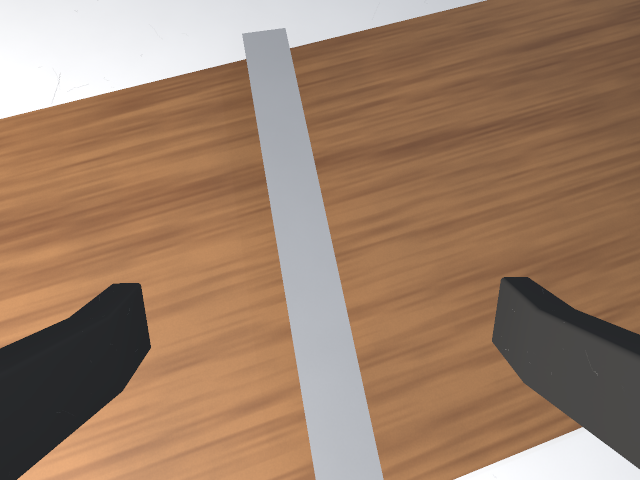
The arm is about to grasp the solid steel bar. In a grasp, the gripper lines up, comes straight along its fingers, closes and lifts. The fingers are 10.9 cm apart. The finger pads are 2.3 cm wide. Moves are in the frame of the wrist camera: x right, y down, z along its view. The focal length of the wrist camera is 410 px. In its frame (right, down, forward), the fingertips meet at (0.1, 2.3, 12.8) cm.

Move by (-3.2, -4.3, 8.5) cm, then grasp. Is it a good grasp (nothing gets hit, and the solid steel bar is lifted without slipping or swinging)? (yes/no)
yes

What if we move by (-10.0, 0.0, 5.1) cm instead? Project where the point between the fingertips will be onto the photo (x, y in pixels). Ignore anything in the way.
(92, 292)

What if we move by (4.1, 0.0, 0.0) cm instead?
(454, 314)

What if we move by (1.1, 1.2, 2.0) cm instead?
(351, 337)

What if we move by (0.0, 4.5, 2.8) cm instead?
(322, 420)
